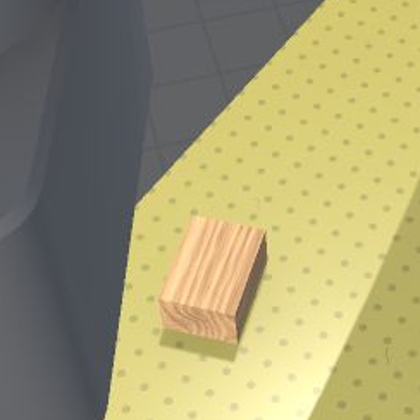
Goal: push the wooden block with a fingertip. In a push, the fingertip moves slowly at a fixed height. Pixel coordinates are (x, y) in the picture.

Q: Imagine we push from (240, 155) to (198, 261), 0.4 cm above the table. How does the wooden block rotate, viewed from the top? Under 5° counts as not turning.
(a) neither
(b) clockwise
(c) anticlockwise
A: c
